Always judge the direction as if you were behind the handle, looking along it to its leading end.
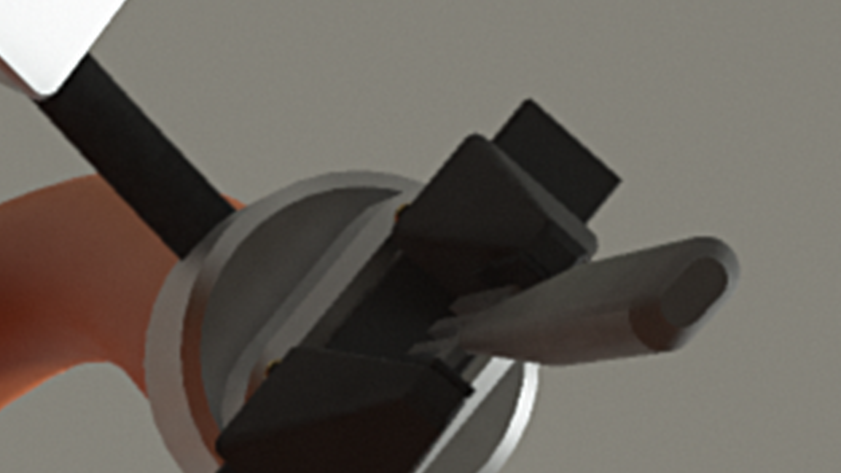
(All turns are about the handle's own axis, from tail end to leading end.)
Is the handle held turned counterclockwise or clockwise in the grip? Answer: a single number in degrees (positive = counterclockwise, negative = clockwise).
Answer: 4
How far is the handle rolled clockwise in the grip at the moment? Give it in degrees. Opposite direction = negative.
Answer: -4
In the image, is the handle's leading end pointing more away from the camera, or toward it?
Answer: Toward
